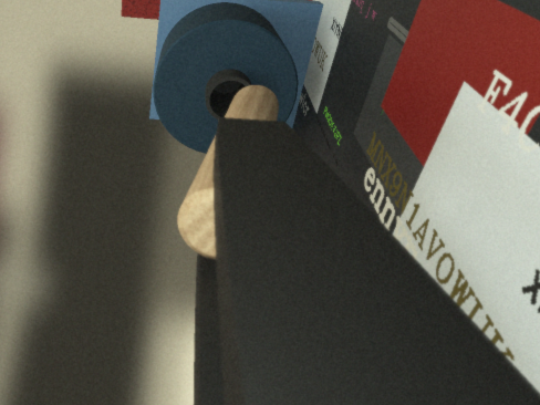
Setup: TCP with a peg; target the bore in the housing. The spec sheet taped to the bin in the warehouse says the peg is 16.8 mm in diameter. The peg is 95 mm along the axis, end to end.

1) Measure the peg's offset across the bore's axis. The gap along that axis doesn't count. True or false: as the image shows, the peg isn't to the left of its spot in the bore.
True

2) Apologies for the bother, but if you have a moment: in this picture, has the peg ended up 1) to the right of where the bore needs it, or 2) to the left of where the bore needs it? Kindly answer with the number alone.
1

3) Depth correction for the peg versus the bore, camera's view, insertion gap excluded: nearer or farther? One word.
farther

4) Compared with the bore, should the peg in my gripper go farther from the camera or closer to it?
It should go farther from the camera.

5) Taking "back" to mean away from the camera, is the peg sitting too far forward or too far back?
too far forward

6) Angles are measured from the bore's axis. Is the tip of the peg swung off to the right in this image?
Yes.

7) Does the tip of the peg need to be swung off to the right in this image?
No.

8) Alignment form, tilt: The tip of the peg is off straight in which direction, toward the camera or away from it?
The tip is off straight by 8° away from the camera.
